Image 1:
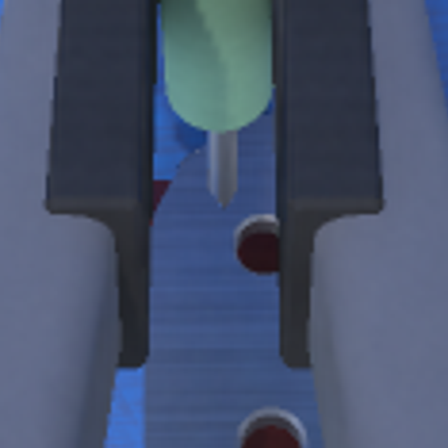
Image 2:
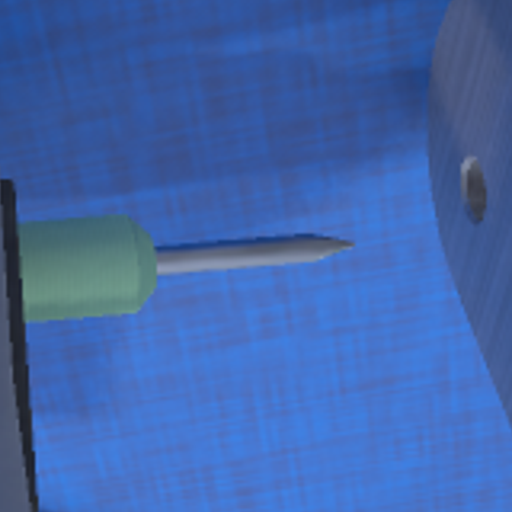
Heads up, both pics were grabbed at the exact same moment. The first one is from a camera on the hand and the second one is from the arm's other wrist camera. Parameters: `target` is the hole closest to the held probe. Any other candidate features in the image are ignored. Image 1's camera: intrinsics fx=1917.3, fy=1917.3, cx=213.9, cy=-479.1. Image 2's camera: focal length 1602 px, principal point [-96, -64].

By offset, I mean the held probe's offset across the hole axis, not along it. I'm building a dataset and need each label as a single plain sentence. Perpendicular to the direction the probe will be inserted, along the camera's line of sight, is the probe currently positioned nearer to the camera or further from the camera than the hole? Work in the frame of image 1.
It is positioned nearer to the camera.
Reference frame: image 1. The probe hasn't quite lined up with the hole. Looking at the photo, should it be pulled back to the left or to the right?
It should be pulled back to the right.
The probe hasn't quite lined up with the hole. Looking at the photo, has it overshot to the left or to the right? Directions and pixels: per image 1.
It has overshot to the left.
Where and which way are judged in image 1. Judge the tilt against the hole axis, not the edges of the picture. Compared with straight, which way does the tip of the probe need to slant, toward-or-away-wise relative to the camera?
Toward the camera
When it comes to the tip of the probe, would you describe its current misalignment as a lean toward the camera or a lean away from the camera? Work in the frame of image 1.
Away
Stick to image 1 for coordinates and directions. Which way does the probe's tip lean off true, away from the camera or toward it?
Away
